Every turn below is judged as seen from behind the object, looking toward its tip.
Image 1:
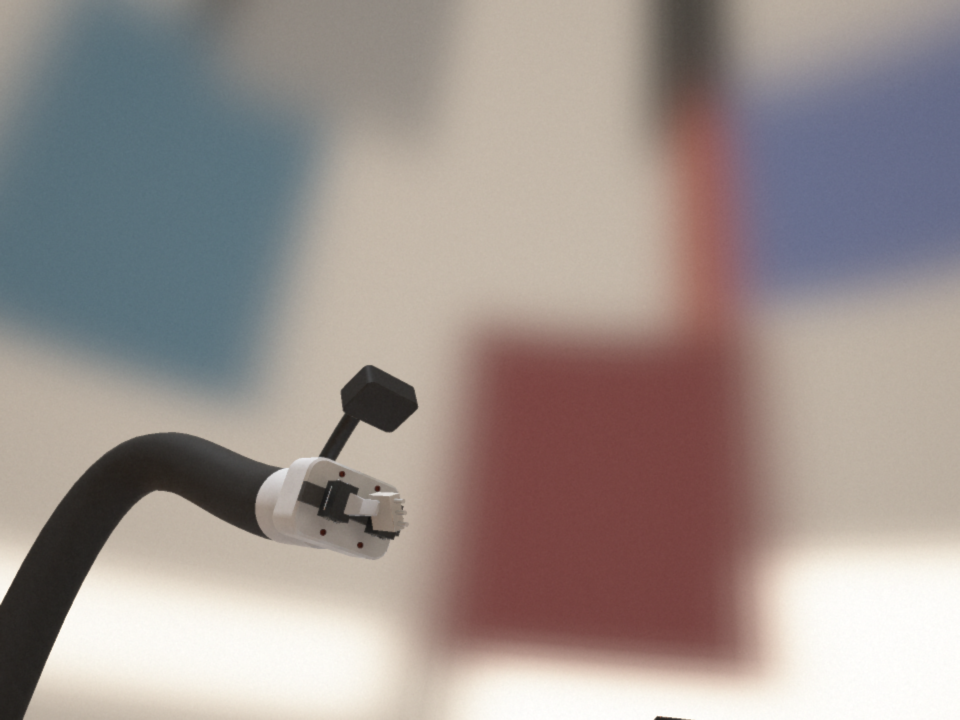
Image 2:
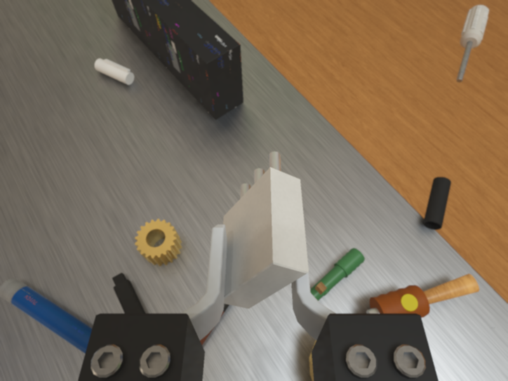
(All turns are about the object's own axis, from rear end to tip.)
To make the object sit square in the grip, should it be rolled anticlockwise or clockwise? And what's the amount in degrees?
anticlockwise, 31.2 deg
